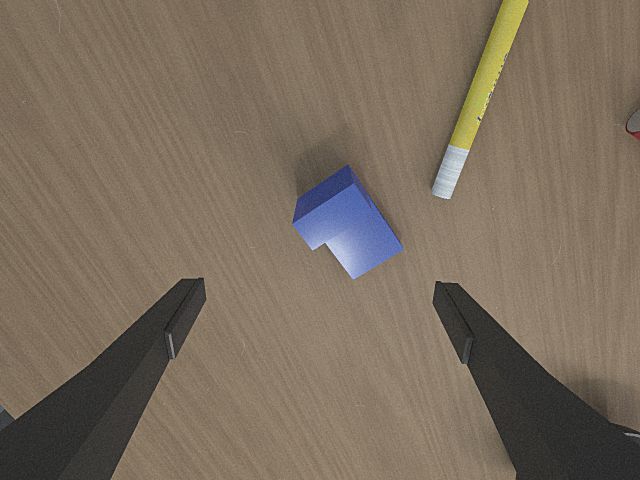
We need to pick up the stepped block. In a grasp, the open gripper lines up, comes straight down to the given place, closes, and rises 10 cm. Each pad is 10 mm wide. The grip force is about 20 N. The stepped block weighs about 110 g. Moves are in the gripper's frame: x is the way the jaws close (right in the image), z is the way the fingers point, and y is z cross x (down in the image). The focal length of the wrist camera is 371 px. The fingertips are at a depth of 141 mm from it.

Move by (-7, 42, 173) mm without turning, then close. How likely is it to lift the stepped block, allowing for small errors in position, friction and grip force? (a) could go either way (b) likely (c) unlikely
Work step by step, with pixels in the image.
Open fingertips: (261, 225) and (363, 227)
Their height above the table: 7 mm
Way in: a finger hits the stepped block at (367, 225).
Answer: c

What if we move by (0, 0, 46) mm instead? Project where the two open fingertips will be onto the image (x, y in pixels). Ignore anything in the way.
(232, 239) and (408, 242)

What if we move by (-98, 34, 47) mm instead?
(54, 295) and (217, 298)

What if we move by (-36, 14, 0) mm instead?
(117, 318) and (336, 321)

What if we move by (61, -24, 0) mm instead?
(368, 233) and (613, 237)
